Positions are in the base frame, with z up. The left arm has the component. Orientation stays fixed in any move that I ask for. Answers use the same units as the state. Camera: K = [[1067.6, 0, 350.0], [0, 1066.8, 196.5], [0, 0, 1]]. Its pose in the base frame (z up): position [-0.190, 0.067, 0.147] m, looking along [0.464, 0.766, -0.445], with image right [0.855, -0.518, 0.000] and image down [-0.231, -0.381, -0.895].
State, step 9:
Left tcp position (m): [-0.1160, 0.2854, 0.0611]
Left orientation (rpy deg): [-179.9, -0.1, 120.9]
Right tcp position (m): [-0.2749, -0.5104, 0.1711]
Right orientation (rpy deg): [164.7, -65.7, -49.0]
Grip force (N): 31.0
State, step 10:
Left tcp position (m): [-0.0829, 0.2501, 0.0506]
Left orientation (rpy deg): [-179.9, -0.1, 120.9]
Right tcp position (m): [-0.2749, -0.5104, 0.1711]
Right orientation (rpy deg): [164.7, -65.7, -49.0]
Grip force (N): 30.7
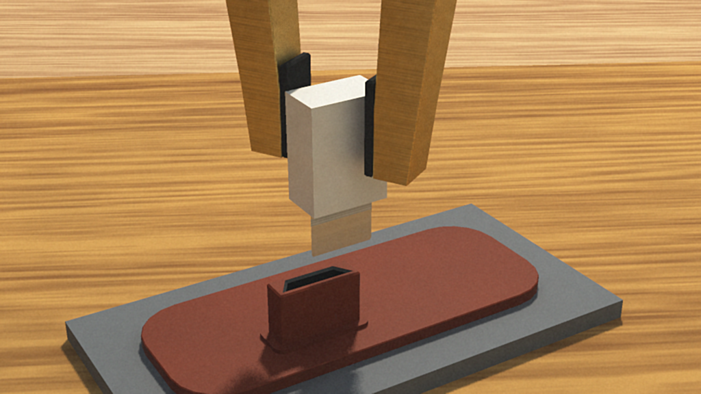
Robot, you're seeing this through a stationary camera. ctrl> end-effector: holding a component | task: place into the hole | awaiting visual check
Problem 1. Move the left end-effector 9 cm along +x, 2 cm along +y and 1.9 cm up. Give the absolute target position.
[0.0071, 0.2701, 0.0696]
